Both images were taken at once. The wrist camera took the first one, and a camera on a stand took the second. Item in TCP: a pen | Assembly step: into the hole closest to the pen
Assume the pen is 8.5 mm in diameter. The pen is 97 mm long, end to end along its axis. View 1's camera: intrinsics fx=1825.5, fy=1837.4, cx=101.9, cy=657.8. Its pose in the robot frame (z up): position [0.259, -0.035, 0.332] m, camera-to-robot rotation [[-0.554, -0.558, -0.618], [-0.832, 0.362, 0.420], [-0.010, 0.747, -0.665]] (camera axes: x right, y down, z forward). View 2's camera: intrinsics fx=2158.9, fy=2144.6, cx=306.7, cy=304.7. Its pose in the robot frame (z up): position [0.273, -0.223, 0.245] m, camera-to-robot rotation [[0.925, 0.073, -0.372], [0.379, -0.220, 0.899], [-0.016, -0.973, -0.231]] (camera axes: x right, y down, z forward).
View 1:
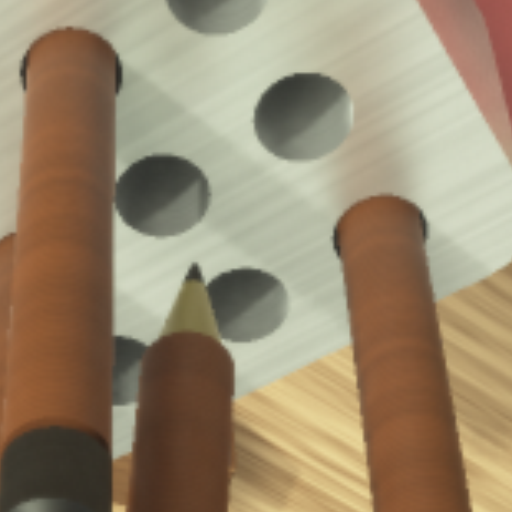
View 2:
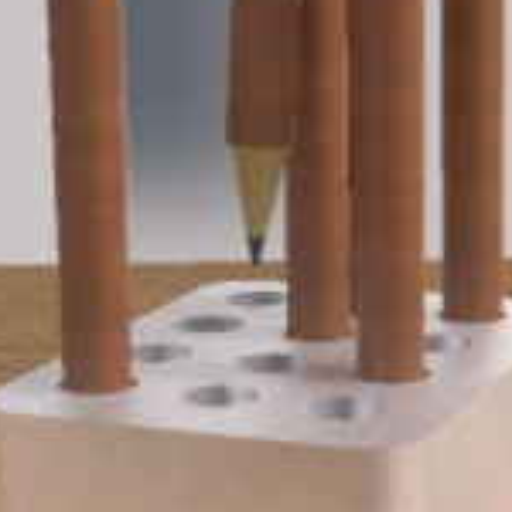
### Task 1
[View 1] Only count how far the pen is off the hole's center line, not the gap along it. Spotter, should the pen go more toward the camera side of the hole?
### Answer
No

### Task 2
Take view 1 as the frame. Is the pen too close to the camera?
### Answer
Yes.

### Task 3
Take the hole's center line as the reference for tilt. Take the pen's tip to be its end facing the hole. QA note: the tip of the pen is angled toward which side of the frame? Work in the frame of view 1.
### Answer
Right

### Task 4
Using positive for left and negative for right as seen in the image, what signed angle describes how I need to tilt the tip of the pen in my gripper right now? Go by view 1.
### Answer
3.9°
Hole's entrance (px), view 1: (162, 196)
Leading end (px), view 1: (195, 266)
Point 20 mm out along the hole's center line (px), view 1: (164, 320)
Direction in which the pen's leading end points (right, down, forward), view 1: [0.08, -0.75, 0.66]
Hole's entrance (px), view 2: (271, 363)
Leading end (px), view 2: (255, 265)
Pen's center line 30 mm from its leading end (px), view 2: (263, 24)
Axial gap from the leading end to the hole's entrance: 13.4 mm
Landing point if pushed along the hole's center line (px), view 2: (257, 368)
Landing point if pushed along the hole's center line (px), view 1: (191, 185)
